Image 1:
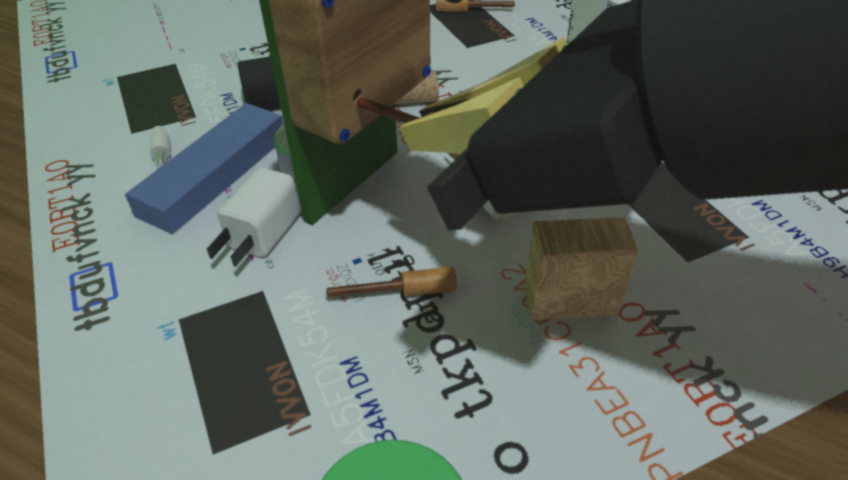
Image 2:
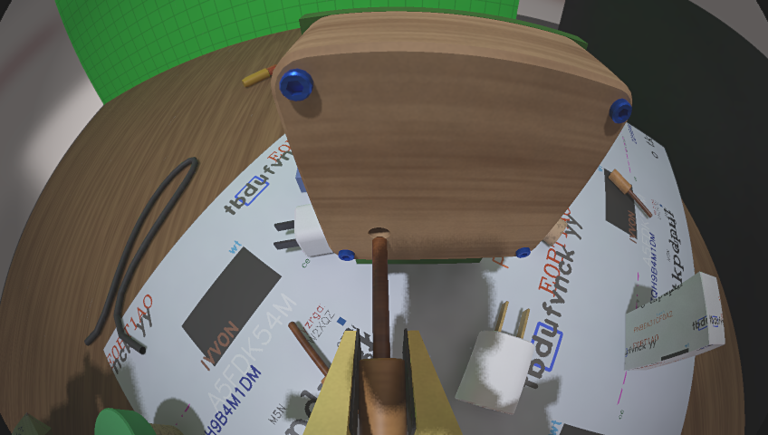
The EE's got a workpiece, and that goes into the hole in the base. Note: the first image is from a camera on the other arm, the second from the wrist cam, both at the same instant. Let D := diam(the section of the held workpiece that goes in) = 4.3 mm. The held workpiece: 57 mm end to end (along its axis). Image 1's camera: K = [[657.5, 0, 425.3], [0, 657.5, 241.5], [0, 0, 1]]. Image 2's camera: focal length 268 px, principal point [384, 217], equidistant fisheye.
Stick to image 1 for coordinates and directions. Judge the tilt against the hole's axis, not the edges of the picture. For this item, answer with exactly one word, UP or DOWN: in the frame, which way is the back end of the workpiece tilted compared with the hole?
UP
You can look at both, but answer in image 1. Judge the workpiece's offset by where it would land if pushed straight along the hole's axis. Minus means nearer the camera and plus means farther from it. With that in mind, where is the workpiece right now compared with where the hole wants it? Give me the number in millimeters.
+1.7 mm
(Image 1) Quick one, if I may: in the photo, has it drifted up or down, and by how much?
Down, 1.9 mm
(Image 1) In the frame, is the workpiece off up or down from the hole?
down
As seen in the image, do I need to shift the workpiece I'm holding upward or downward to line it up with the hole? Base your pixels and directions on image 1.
upward
